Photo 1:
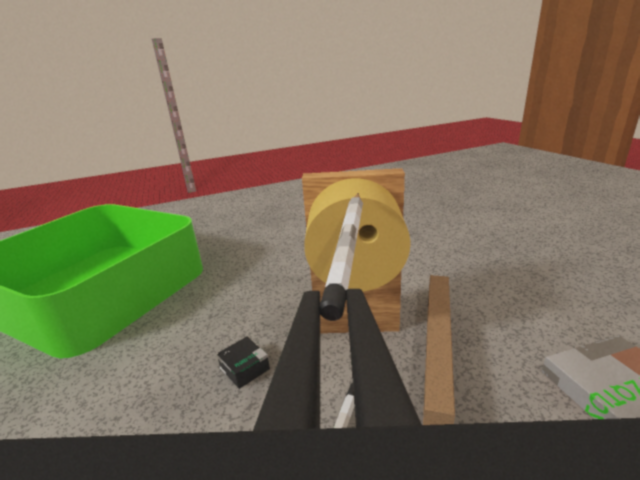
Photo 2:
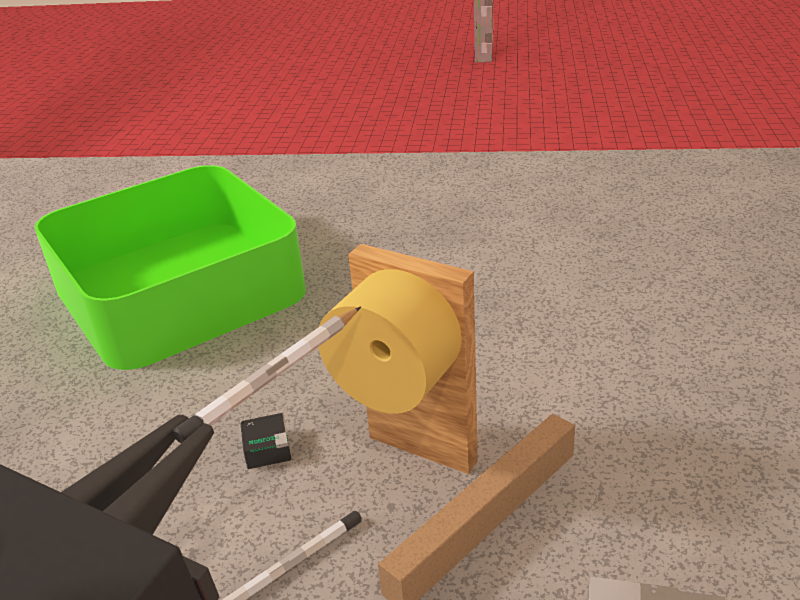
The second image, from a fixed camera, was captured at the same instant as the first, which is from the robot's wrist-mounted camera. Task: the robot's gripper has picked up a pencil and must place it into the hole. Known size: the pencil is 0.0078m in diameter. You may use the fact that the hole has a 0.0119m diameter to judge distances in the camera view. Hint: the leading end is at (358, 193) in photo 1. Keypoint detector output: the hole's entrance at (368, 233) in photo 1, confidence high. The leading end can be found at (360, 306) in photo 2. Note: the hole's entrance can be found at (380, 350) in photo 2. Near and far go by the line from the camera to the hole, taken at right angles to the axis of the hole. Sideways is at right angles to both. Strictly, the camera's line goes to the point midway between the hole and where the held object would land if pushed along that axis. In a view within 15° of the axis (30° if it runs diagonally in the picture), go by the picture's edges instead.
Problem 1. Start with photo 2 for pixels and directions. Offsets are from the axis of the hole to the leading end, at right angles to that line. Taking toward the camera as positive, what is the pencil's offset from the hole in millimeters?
19 mm
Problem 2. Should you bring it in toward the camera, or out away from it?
Out away from it
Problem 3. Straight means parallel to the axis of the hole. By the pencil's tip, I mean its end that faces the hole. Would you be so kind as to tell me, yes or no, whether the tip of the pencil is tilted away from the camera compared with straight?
No
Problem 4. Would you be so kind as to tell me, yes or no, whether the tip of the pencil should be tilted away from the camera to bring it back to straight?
Yes
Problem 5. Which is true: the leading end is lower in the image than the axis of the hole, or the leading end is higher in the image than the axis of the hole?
higher
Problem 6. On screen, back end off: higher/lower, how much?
Higher, 6°
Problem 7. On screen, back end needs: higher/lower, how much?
Lower, 6°
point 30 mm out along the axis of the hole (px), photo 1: (372, 256)
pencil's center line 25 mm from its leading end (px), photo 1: (354, 208)
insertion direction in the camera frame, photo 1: [0.04, -0.44, 0.90]
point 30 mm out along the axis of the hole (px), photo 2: (348, 383)
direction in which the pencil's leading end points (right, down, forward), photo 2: [0.61, -0.45, 0.65]
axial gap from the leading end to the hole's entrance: 5 mm
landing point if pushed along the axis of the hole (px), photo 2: (365, 302)
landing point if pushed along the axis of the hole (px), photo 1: (357, 190)
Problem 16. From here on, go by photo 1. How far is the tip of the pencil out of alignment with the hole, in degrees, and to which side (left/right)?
7 degrees, right
